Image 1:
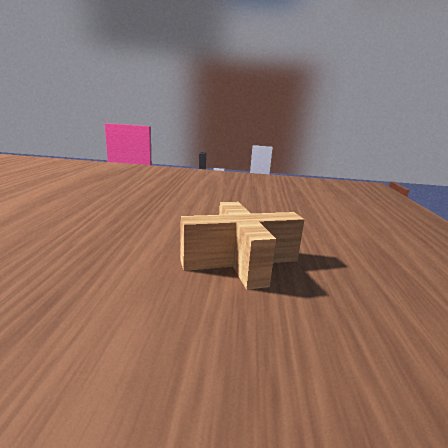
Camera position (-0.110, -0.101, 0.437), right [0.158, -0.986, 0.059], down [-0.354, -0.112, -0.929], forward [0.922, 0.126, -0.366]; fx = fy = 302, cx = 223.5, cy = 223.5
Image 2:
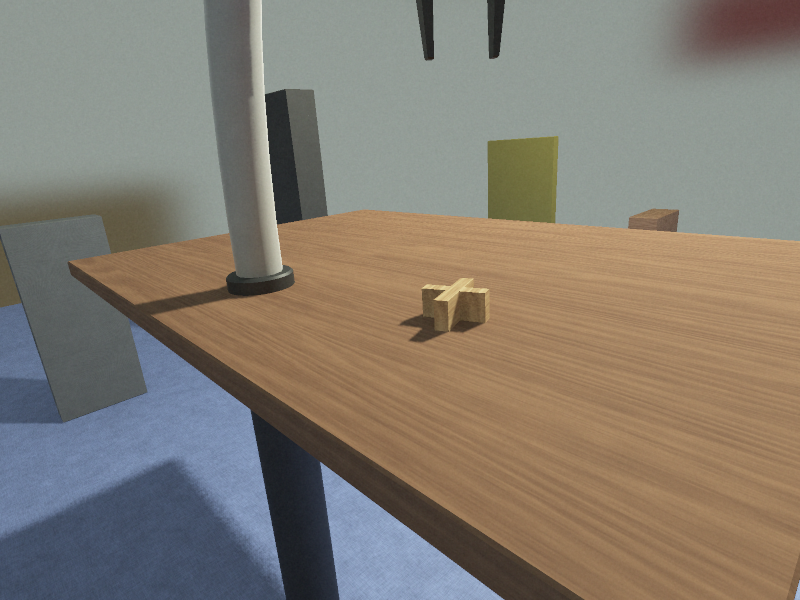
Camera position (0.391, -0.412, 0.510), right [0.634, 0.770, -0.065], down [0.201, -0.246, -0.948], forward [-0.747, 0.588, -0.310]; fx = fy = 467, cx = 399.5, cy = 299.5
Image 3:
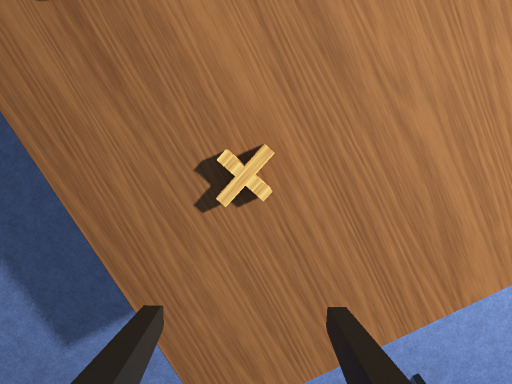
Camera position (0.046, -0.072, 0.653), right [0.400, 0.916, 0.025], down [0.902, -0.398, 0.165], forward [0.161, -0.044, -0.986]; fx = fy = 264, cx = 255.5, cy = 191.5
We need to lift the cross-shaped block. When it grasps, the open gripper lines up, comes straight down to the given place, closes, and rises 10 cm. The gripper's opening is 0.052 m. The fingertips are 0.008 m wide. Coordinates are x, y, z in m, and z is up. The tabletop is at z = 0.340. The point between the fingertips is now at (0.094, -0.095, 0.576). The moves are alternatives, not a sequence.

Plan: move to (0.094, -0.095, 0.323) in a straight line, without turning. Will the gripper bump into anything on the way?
Yes

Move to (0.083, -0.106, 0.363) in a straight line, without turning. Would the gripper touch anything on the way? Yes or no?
Yes

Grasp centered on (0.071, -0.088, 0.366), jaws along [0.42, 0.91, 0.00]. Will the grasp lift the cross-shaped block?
Yes.

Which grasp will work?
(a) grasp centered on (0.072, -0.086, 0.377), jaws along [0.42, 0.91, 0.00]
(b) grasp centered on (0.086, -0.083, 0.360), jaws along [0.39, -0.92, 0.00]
(b)

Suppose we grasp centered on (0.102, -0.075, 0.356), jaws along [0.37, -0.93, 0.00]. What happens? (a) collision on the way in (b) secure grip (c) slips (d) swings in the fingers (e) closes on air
b

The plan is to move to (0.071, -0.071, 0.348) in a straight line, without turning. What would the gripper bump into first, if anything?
The cross-shaped block

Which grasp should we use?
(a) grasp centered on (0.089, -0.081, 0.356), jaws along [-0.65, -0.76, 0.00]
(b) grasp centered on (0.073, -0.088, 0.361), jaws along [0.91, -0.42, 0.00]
(b)

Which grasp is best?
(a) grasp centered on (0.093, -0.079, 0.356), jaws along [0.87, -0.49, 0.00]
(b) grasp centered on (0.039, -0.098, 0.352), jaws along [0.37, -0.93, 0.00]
(b)
